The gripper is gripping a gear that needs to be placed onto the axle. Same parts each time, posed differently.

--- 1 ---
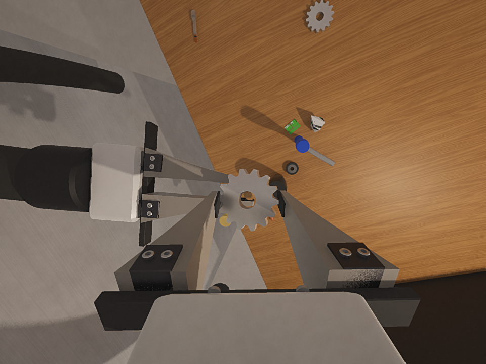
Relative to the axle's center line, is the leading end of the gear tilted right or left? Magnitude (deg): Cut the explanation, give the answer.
9° right

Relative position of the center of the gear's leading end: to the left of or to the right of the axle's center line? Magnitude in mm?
0.2 mm right

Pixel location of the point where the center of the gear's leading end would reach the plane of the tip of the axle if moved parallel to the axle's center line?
(249, 197)

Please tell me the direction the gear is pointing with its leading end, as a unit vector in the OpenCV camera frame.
[0.25, -0.04, 0.97]

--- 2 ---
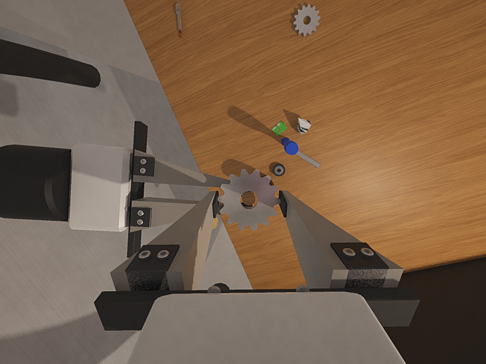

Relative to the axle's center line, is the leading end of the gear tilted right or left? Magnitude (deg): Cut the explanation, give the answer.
0°

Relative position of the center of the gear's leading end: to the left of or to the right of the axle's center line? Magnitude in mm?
0.0 mm

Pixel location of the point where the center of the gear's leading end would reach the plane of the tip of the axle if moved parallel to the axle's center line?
(248, 198)

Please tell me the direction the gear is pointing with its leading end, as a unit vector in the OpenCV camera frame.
[-0.01, -0.04, 1.00]

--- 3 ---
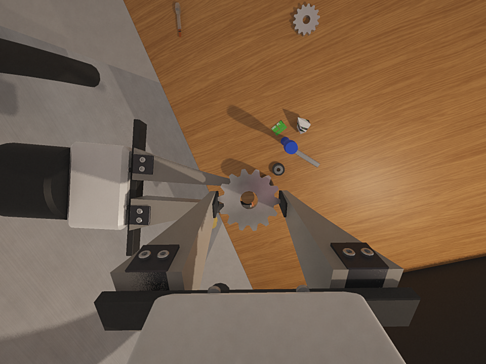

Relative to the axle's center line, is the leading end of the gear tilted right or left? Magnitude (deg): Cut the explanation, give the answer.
0°

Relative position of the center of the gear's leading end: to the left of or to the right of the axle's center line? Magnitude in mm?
0.9 mm right

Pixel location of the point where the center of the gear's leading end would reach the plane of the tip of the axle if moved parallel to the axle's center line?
(248, 198)

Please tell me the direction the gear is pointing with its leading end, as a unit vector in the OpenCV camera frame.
[-0.01, -0.04, 1.00]

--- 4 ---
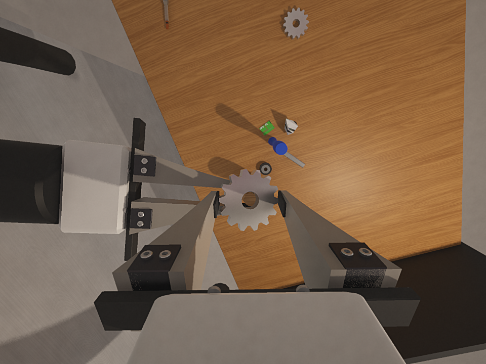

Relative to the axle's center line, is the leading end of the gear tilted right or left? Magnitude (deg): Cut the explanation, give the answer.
7° left

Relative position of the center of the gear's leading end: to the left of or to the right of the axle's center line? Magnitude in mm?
3.6 mm left

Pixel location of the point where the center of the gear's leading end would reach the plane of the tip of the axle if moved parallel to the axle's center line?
(246, 198)

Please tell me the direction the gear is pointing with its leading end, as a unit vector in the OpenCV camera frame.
[-0.24, -0.08, 0.97]

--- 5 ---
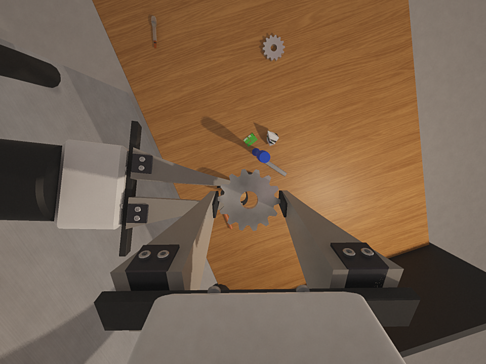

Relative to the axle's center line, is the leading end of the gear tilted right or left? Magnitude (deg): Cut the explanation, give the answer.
11° right

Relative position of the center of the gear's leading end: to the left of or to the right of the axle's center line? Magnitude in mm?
3.8 mm right

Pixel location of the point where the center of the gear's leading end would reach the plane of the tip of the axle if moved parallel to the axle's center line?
(243, 198)

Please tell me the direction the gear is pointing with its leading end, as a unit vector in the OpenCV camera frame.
[-0.01, -0.04, 1.00]

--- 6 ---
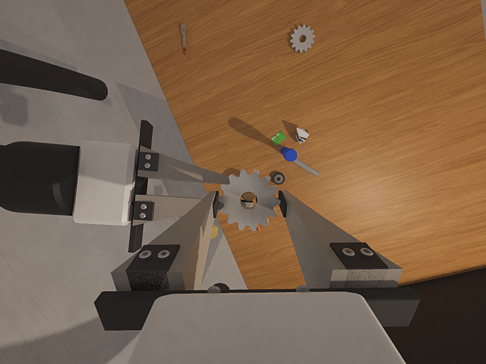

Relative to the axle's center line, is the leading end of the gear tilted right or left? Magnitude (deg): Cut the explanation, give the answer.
8° right

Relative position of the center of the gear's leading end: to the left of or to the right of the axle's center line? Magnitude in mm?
0.3 mm right

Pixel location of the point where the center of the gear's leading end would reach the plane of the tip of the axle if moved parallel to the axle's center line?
(249, 198)

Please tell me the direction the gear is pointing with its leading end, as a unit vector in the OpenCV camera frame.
[0.12, -0.09, 0.99]
